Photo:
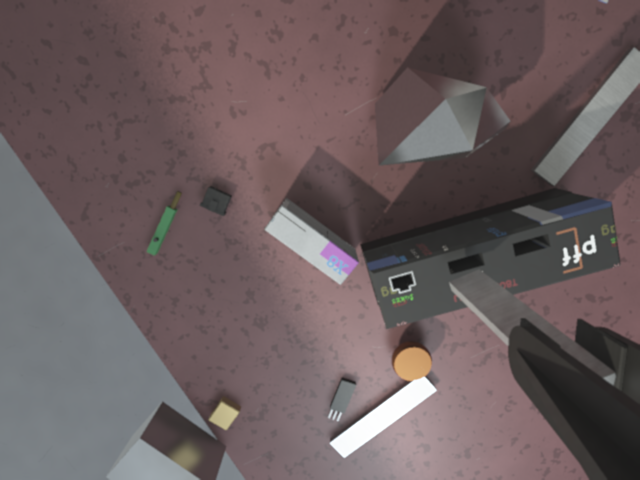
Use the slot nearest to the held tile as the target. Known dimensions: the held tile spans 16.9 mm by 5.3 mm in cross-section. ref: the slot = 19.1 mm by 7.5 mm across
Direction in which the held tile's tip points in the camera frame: [-0.12, -0.30, 0.95]
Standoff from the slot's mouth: 12 mm
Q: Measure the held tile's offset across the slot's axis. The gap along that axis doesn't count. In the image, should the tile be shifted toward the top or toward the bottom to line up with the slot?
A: Toward the top
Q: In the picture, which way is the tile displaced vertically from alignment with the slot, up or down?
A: Down
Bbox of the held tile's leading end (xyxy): [448, 269, 481, 290]
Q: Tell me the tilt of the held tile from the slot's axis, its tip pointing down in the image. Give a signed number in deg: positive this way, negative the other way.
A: -4
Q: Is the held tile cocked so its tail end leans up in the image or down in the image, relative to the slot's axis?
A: Down
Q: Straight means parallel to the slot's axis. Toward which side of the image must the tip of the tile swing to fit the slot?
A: Right
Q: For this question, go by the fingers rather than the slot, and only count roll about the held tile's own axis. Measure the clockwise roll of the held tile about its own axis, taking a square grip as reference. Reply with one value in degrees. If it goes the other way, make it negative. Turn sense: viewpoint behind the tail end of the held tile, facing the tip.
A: -22
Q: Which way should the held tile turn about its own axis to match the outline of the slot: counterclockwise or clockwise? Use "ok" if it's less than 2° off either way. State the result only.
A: Clockwise
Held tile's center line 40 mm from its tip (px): (507, 316)
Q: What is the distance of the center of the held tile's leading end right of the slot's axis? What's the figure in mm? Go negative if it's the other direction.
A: -4
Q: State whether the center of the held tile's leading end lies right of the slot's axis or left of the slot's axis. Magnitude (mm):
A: Left, 4 mm
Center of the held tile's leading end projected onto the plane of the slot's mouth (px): (458, 272)
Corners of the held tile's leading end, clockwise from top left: (448, 281), (478, 269), (481, 277), (451, 290)
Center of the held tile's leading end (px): (465, 279)
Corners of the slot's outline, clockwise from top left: (447, 262), (482, 252), (484, 265), (450, 274)
